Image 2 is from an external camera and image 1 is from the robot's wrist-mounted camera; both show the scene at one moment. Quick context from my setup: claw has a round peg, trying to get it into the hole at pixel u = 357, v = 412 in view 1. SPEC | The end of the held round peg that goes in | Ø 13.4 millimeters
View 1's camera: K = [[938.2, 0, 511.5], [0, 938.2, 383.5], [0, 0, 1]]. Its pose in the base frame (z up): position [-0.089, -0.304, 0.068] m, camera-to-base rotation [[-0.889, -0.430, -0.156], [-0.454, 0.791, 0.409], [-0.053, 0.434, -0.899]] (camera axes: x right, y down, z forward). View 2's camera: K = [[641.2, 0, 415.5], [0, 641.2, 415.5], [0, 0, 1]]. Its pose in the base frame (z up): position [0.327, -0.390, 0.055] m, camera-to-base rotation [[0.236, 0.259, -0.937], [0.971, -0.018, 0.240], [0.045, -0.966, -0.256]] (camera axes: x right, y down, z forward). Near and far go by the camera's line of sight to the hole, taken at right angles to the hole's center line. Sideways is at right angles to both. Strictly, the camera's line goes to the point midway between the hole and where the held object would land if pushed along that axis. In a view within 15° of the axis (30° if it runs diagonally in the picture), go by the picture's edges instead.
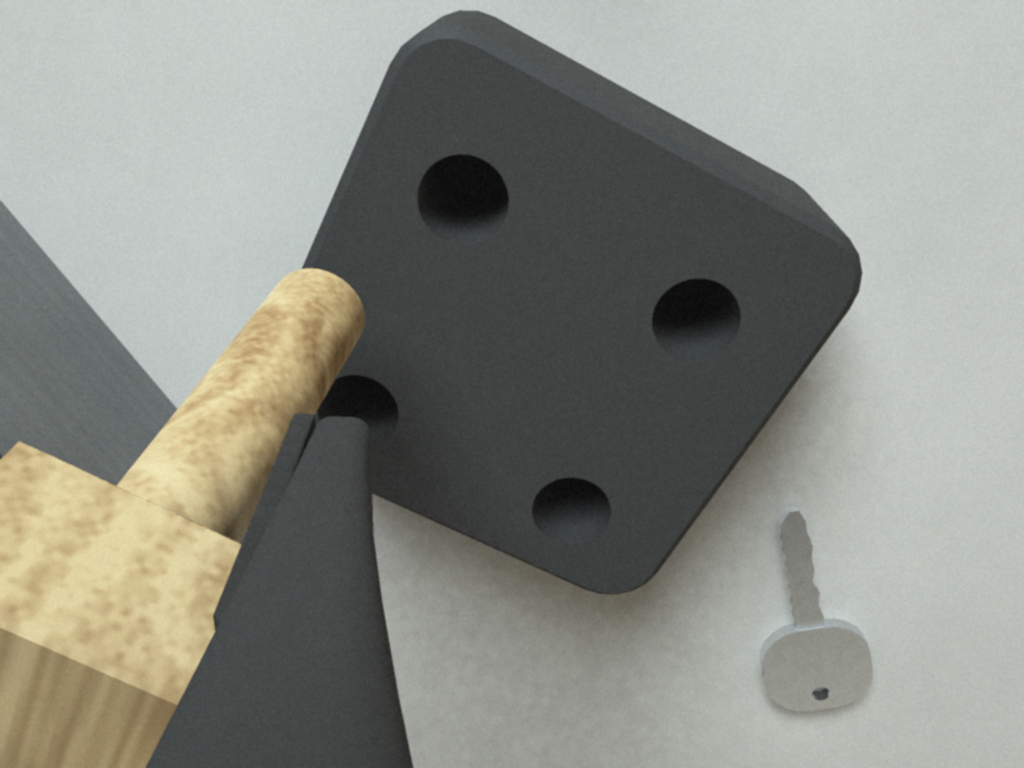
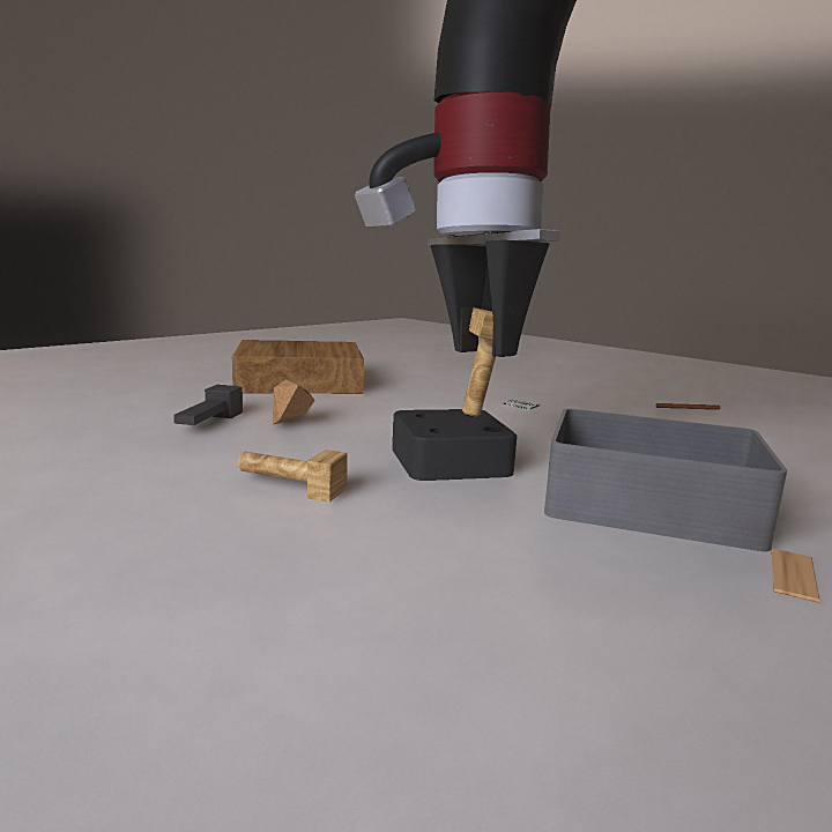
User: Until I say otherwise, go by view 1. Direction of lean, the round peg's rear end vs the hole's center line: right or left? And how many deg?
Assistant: Left, 2°
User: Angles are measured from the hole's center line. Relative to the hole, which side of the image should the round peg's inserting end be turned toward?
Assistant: Left
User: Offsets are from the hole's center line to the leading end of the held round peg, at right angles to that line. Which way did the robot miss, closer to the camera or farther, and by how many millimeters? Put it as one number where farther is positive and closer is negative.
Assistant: -21.6 mm
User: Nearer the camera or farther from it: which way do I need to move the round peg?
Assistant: Farther from it.
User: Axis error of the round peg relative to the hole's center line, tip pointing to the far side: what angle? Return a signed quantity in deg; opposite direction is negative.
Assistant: -10
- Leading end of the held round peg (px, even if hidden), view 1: (322, 306)
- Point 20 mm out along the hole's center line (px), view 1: (330, 474)
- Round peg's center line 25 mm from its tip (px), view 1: (253, 407)
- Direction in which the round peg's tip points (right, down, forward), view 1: [0.17, -0.55, 0.82]
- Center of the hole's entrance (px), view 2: (493, 429)
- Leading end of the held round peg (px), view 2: (470, 413)
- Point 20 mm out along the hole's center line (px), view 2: (495, 402)
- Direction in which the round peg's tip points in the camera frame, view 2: [-0.23, 0.94, 0.25]
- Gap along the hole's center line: 15.2 mm
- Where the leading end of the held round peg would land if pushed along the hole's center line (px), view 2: (469, 434)
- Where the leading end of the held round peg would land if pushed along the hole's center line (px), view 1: (345, 271)
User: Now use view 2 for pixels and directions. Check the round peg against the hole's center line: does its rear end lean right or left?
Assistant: Right
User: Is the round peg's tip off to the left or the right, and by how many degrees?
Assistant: The left, 10°
